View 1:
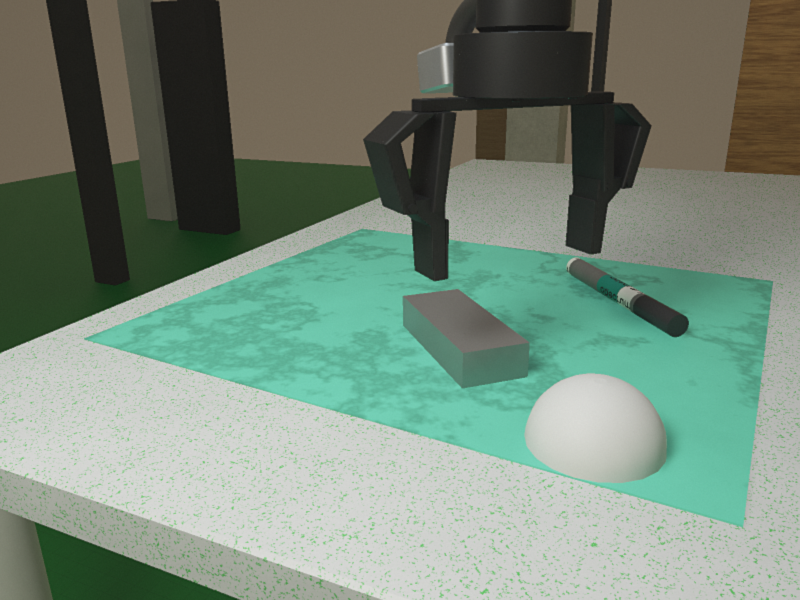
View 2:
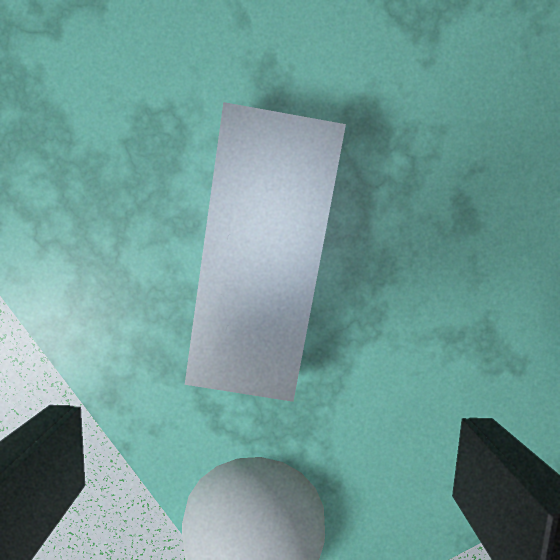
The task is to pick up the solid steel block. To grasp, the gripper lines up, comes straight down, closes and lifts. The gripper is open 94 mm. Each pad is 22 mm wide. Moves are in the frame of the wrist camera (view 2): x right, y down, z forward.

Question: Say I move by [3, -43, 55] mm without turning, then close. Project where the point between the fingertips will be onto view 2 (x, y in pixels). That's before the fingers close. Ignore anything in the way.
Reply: [282, 280]

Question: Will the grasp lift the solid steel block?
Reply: Yes.
